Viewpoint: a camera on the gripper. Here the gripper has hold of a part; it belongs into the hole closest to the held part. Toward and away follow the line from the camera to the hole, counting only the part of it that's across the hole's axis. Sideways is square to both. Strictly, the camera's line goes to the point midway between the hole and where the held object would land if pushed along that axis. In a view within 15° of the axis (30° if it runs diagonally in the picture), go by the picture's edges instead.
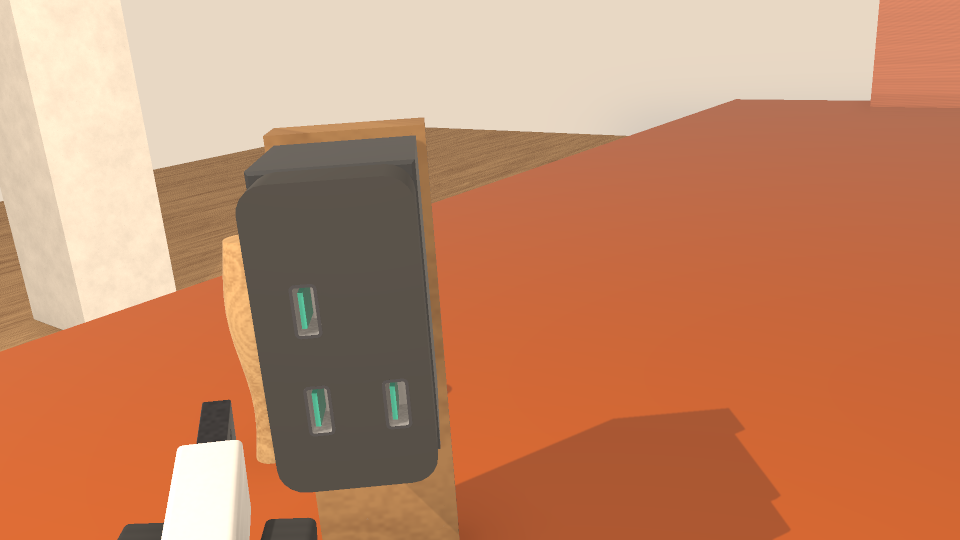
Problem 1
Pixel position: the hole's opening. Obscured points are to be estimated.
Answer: (305, 311)

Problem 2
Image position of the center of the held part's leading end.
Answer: (220, 429)

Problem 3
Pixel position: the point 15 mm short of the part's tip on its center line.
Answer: (214, 492)

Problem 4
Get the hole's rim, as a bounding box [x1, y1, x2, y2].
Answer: [291, 286, 319, 336]

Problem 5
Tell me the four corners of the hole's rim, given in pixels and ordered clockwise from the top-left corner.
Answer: (291, 288), (312, 286), (319, 334), (298, 336)

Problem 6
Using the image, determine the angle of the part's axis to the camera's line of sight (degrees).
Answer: 38

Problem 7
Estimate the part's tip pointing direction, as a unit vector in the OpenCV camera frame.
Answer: [-0.22, -0.46, 0.86]

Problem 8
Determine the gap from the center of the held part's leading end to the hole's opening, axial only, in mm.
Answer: 66.0

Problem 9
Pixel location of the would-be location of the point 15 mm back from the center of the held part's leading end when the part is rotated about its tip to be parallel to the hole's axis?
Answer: (196, 479)

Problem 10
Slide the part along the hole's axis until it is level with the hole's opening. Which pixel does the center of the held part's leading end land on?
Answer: (285, 295)

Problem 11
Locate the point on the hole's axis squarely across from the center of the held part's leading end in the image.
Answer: (251, 450)

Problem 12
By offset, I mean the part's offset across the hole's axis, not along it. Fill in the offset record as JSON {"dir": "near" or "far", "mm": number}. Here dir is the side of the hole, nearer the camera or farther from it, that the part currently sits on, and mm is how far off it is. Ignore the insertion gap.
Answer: {"dir": "near", "mm": 1.9}

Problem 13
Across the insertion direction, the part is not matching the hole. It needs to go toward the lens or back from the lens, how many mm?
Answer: Back from the lens, 1.9 mm.

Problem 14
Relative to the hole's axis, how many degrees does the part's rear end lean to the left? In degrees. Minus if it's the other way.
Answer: -12

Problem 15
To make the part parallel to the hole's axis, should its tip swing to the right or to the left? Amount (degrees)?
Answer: 12 degrees right

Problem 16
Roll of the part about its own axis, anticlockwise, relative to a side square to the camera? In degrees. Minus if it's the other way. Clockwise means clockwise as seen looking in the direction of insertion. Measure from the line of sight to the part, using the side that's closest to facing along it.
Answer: 11

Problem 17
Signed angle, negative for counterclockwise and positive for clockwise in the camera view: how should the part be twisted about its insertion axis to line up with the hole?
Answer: -4°

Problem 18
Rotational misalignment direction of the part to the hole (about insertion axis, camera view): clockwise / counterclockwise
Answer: clockwise

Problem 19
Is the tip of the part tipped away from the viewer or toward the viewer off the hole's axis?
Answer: toward

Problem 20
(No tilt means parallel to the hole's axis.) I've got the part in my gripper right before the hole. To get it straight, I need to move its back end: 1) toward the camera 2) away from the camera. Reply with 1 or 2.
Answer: 1
